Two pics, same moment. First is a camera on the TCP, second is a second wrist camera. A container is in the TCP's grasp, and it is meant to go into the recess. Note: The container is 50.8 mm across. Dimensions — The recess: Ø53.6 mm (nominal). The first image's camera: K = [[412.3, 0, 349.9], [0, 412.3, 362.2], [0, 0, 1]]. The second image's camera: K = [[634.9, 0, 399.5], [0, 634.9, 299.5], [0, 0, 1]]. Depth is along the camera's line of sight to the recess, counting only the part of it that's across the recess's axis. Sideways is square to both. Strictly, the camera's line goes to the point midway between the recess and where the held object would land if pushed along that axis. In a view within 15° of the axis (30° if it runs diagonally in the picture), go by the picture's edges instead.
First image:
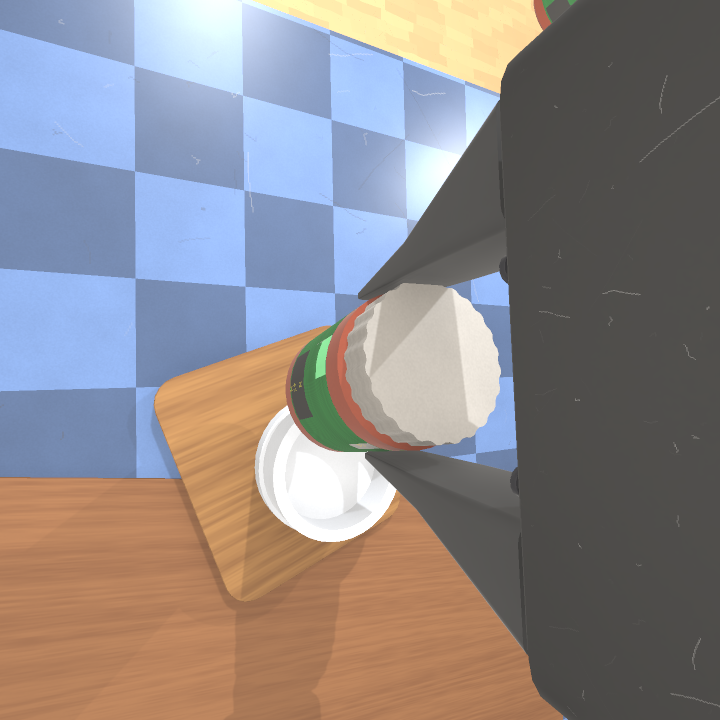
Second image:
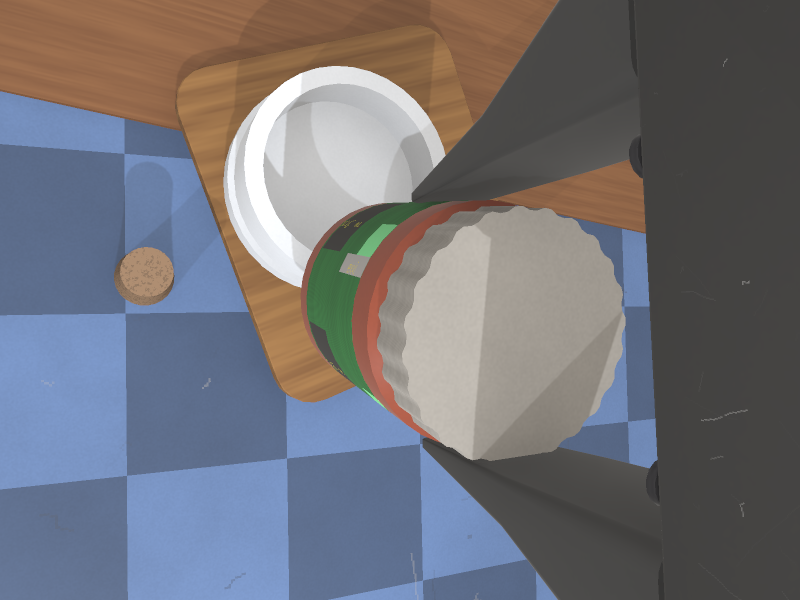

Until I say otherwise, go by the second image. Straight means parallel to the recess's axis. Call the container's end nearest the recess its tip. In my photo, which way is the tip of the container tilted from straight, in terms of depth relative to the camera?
Away from the camera
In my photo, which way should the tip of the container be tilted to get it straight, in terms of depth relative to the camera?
Toward the camera
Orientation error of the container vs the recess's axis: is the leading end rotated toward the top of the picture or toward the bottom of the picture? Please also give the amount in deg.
9° up
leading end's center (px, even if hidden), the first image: [341, 391]
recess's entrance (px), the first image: [341, 470]
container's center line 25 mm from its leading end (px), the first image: [368, 382]
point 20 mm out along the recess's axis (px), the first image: [361, 479]
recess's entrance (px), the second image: [353, 173]
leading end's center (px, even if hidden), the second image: [387, 294]
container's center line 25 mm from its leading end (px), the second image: [425, 306]
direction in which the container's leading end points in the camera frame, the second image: [-0.39, -0.13, 0.91]
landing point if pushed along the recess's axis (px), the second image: [371, 296]
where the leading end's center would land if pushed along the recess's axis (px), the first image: [329, 391]
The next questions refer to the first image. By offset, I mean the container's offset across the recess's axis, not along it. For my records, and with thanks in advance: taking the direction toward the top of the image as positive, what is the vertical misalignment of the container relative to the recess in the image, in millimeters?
+33.0 mm
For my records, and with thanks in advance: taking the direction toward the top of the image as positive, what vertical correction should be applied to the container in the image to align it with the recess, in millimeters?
-33.0 mm
